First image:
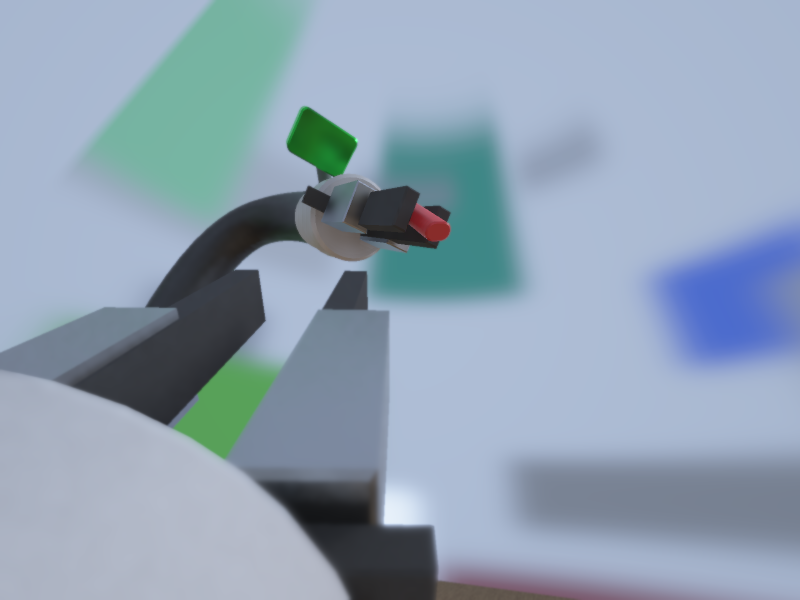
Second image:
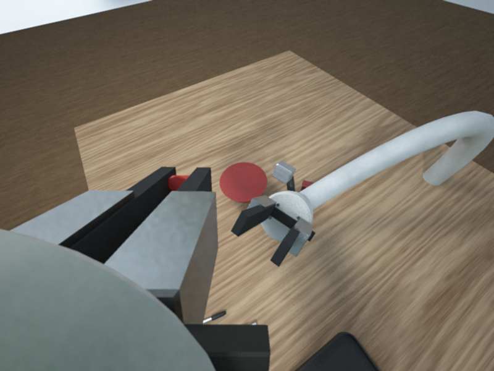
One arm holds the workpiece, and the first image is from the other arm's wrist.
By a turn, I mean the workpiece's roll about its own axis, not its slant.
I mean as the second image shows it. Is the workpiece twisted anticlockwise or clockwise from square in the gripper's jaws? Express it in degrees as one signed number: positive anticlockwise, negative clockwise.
-26
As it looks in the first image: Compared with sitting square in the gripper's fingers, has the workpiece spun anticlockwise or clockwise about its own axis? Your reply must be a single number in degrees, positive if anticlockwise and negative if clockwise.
26
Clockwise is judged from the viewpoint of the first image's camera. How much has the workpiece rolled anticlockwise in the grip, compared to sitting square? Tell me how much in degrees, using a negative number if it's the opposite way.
26
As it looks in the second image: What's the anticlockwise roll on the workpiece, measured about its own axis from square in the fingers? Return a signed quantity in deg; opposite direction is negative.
-26
